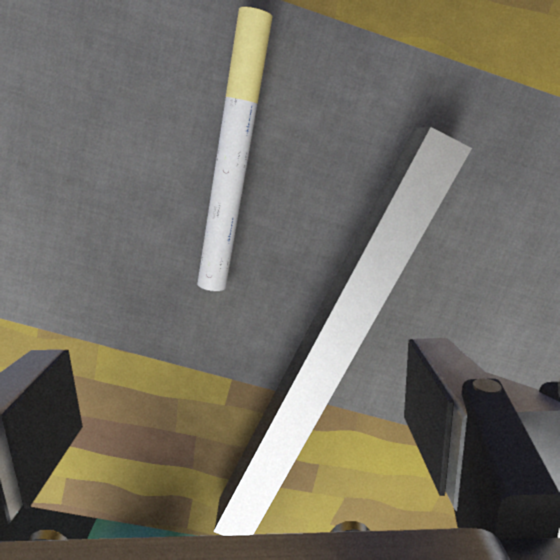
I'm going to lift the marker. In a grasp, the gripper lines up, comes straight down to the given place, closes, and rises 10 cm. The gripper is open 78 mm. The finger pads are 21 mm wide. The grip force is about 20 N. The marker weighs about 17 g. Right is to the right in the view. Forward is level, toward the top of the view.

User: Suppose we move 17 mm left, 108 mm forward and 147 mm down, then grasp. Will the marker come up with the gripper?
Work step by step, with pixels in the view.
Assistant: Open fingertips: [137, 20] and [304, 15]
Their height above the table: 14 mm
Way in: clear.
The fingers overlap it by 2 mm from their tips.
They meet a corner or a slope.
That's too steep for friction to hold.
Answer: No
